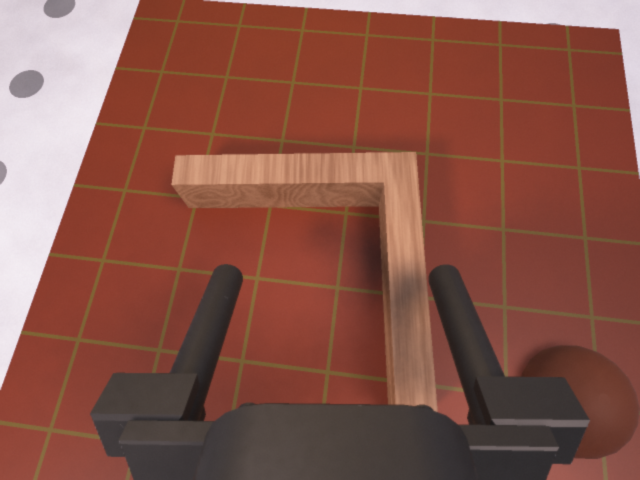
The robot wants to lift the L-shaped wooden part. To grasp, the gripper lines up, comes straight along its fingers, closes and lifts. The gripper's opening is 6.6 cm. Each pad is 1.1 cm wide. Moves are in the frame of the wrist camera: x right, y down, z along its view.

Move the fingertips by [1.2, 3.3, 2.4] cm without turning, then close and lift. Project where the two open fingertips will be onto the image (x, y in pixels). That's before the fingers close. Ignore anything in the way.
[281, 350] and [442, 351]

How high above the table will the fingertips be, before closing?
0.9 cm

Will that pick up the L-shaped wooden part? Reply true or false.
true

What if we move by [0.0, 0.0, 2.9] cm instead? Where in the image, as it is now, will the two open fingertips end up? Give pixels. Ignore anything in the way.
[254, 271] and [411, 271]

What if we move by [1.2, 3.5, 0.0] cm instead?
[277, 373] and [462, 375]
